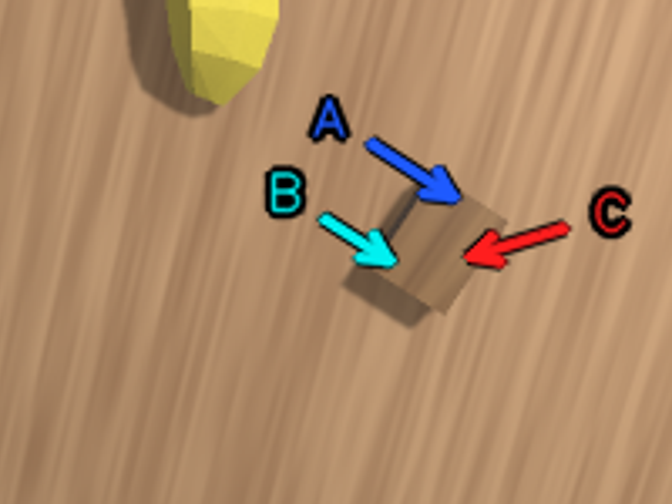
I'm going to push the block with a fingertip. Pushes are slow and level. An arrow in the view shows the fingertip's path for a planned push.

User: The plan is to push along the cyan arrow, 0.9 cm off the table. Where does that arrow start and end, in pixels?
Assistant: From [324, 219] to [389, 260]

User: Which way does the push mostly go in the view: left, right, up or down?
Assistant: right

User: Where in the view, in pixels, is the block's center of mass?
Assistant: [436, 242]

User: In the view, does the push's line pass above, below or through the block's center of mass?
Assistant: Below it

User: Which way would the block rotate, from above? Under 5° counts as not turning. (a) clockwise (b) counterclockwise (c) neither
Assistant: b
